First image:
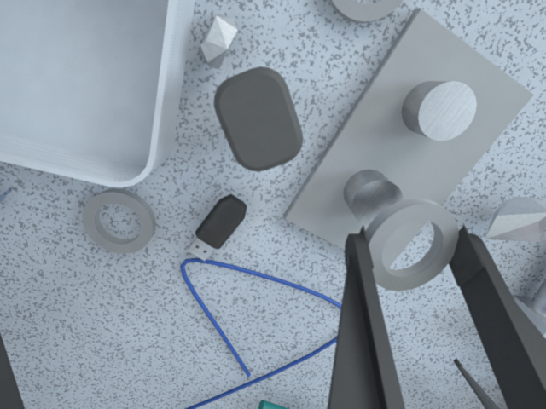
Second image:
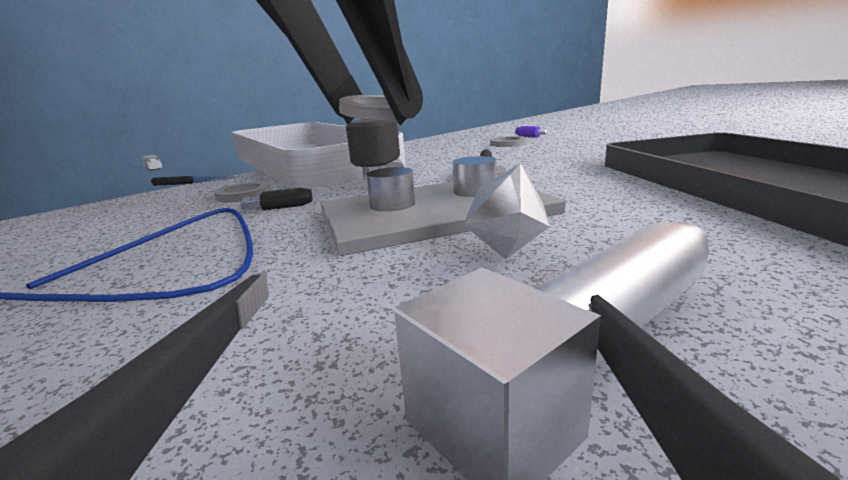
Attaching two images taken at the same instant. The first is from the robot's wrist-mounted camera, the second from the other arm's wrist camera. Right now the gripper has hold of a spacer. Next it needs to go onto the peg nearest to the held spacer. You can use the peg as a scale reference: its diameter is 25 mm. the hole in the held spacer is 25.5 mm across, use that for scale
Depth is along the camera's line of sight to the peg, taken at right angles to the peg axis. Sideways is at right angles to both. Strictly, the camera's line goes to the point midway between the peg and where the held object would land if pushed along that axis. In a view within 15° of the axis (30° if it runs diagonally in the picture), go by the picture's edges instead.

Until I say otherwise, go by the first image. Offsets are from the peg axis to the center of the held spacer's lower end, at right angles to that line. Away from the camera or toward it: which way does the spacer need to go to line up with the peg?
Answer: toward

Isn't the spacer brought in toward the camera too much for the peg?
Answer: No

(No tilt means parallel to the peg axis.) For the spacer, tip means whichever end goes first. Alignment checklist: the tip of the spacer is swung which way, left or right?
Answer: left

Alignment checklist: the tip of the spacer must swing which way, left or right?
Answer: right
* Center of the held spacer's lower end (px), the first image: (404, 242)
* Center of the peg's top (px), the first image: (377, 204)
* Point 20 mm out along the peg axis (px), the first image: (393, 222)
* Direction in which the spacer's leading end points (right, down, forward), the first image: [-0.18, -0.38, 0.91]
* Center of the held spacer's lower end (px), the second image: (379, 112)
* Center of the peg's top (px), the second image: (389, 172)
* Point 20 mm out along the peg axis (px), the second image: (385, 133)
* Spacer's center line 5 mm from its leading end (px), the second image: (379, 102)
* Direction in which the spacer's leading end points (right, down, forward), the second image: [-0.05, 0.89, 0.46]
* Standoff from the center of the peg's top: 30.8 mm
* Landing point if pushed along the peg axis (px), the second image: (385, 173)
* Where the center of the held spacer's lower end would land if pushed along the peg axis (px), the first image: (378, 211)

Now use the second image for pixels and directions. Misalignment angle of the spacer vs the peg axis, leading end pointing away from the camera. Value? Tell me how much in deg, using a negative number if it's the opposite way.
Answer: 7

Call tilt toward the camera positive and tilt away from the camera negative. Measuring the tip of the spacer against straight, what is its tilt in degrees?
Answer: -7°

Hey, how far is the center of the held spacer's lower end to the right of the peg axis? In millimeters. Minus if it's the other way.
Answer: -2.1

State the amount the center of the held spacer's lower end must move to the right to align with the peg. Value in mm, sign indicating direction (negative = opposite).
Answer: 2.1
